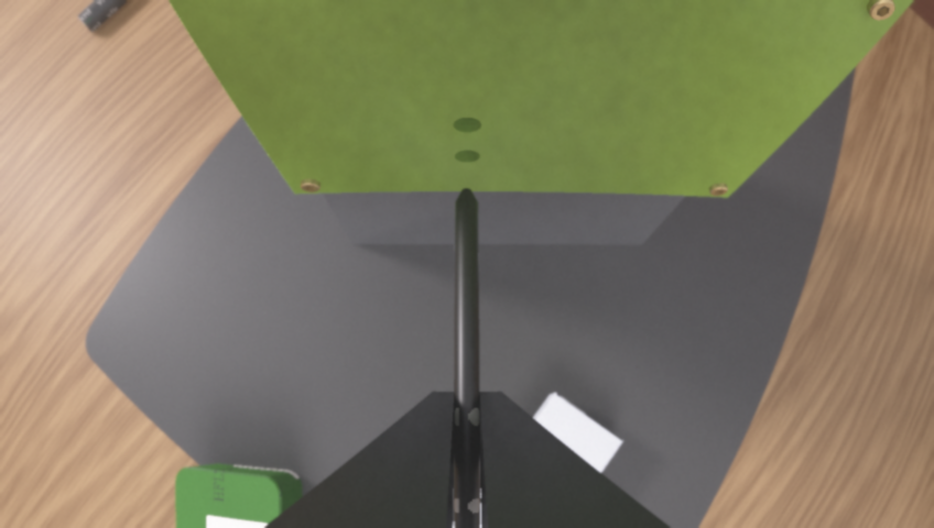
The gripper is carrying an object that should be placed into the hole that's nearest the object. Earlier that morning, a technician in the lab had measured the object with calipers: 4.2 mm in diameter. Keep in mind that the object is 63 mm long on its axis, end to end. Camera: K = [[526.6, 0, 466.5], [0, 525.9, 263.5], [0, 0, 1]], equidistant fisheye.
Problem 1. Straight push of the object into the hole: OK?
Yes. It's lined up and straight, so guide it straight in.
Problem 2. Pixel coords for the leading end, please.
[466, 190]
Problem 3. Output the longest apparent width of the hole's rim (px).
25 px
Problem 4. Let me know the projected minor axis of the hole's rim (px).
12 px
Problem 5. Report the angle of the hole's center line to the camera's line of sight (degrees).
61°
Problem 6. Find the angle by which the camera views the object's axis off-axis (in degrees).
65°
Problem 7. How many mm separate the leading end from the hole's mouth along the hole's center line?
7.1 mm
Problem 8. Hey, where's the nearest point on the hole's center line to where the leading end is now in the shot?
[467, 190]
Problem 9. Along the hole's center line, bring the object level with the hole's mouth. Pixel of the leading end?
[466, 156]
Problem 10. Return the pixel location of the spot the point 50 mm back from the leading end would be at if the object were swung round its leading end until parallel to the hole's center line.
[466, 477]
